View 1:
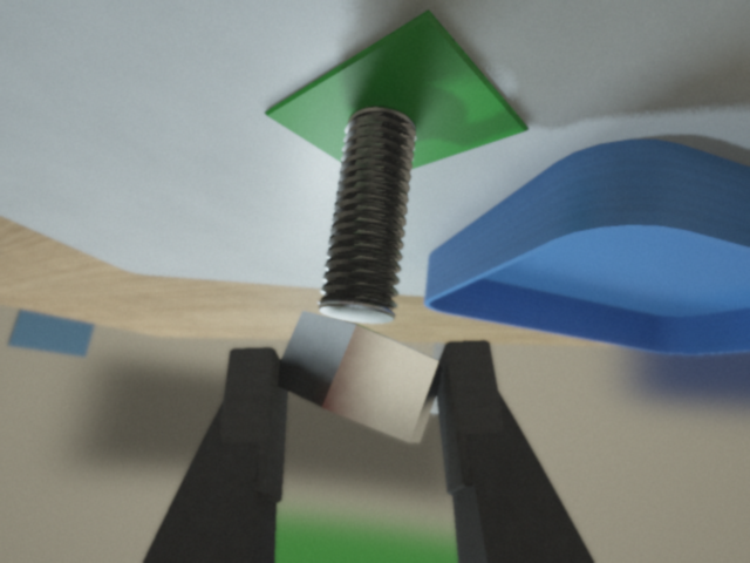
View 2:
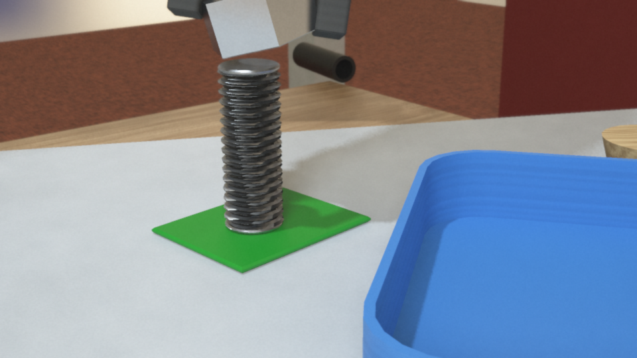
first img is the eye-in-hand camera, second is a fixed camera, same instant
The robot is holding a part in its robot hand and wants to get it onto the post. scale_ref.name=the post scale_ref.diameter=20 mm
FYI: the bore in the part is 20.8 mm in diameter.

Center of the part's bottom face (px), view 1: (376, 342)
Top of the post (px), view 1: (356, 315)
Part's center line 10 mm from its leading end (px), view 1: (359, 383)
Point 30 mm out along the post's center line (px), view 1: (339, 443)
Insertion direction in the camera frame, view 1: [0.12, -0.96, 0.26]
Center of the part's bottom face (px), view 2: (266, 39)
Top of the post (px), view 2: (248, 64)
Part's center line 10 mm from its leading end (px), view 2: (257, 8)
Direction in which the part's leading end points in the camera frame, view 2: [0.26, 0.91, 0.34]
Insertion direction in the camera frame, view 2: [0.01, 0.94, 0.33]
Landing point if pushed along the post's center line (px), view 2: (267, 60)
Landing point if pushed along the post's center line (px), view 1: (379, 314)

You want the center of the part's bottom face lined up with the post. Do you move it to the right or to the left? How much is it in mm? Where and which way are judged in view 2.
Left, 5.7 mm

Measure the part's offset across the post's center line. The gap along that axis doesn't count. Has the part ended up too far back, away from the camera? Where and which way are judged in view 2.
Yes

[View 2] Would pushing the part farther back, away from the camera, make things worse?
Yes

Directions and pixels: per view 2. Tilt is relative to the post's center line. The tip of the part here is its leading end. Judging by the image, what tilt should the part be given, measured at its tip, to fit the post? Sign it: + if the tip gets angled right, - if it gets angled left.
-15°

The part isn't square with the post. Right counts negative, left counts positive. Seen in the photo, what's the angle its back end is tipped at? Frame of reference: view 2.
15°

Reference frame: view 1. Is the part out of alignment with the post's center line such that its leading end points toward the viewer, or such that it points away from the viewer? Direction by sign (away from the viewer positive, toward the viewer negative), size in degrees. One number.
-1

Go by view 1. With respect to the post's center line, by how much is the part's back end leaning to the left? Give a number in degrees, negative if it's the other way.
+15
